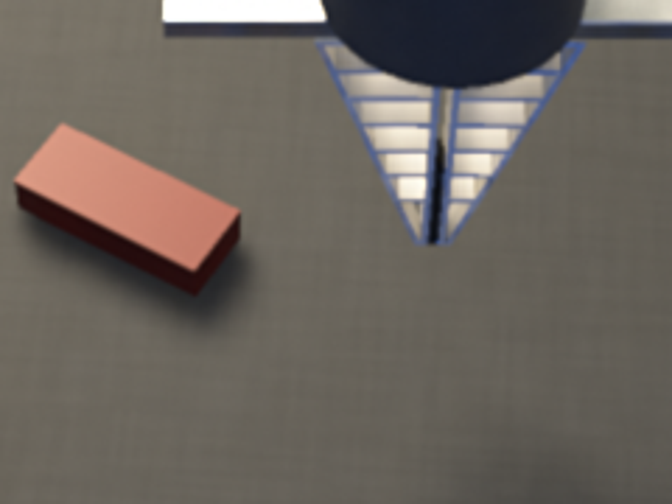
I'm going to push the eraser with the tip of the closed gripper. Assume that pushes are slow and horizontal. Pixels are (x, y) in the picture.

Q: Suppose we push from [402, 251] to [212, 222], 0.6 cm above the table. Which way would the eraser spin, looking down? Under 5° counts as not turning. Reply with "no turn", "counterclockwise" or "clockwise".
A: no turn

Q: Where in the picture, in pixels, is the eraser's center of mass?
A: [127, 209]

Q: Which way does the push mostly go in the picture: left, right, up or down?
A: left
